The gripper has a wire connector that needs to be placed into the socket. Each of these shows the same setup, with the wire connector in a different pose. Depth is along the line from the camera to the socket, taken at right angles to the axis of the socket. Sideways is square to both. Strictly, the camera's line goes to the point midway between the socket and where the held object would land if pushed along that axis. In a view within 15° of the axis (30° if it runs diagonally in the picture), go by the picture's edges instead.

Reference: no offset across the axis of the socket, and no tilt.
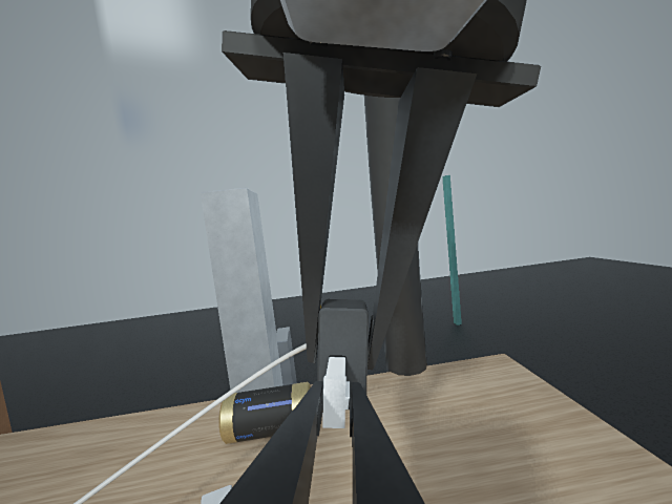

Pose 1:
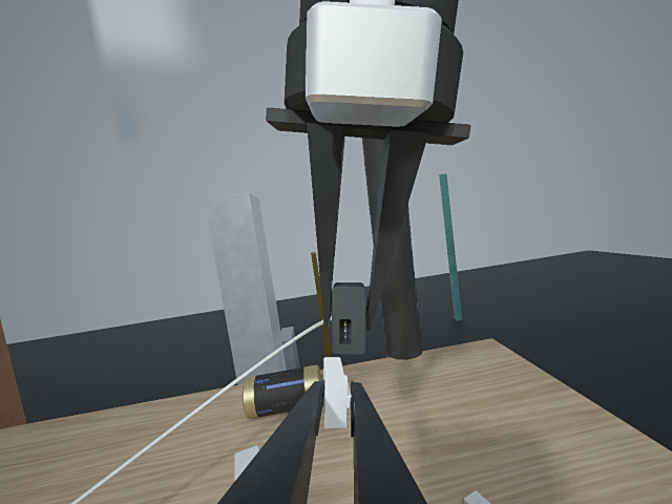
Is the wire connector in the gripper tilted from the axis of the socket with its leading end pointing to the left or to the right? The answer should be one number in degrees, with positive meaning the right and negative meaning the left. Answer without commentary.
-7
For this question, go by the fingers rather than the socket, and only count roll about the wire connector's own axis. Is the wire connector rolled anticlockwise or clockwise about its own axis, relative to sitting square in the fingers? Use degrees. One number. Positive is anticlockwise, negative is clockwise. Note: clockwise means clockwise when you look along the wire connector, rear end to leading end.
0
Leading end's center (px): [331, 375]
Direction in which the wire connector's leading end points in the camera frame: [-0.09, -0.02, 1.00]
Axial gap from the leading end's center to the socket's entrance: 48.0 mm

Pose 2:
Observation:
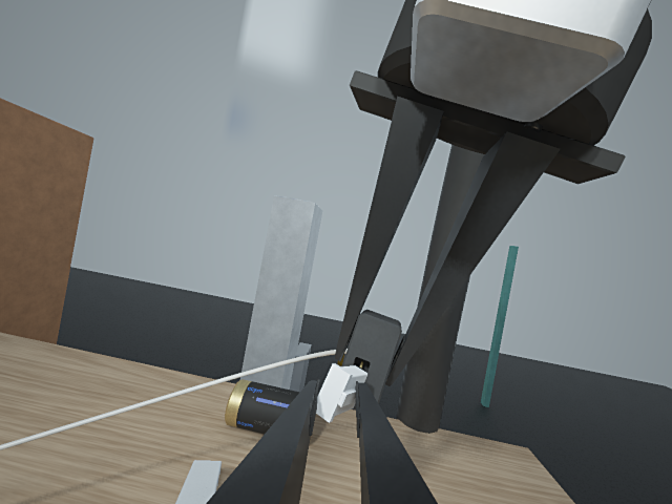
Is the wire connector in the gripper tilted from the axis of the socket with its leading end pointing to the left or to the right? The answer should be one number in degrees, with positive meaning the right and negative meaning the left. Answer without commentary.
17
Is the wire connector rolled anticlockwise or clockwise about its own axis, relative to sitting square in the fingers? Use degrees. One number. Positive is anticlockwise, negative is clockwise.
-25
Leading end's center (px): [353, 386]
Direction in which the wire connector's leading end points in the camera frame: [0.39, 0.30, 0.87]
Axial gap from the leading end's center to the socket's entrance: 11.4 mm

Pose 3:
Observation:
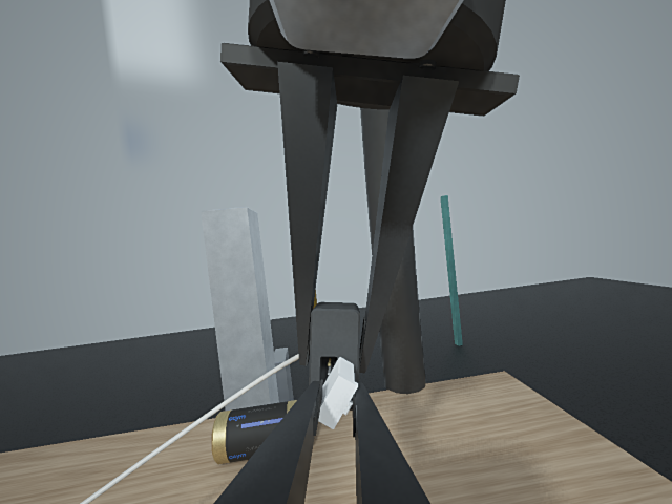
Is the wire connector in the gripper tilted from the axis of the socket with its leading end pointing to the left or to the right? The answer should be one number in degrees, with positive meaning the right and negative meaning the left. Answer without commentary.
-1
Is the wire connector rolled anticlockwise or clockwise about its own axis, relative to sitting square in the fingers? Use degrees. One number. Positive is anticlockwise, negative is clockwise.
-28
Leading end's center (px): [338, 376]
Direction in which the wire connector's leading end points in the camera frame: [0.02, 0.02, 1.00]
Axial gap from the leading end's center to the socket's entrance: 0.3 mm

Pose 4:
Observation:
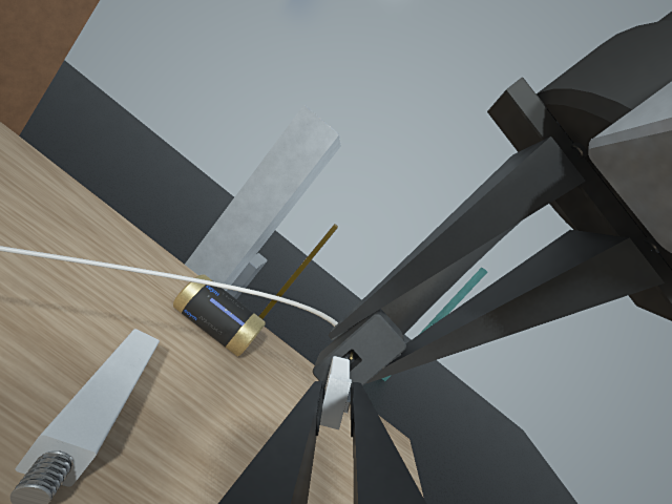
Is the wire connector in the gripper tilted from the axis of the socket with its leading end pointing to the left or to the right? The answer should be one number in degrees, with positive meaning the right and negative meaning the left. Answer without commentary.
-3
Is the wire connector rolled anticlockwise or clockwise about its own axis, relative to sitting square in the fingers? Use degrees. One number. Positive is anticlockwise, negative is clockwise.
-12
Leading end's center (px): [337, 374]
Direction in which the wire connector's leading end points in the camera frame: [0.03, -0.03, 1.00]
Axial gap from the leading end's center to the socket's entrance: 10.3 mm

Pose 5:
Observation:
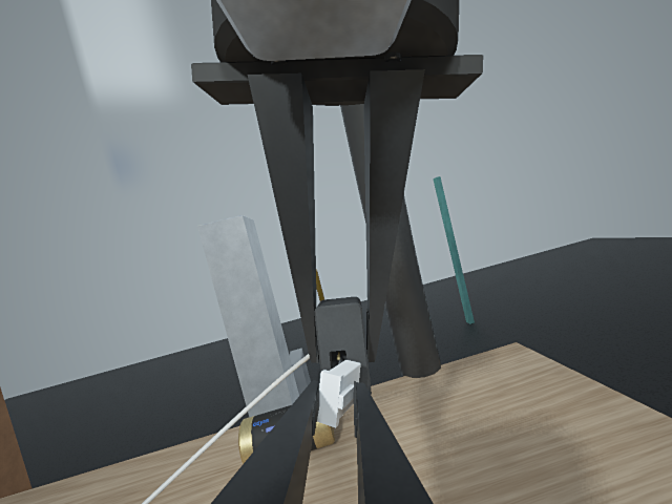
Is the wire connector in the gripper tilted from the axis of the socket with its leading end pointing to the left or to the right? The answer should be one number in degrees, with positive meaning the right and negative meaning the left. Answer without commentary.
21
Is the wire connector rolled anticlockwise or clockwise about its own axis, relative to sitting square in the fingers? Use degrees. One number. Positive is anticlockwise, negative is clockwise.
-5
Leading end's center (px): [351, 379]
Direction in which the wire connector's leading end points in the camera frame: [0.39, 0.09, 0.92]
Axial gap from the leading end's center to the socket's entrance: 4.9 mm
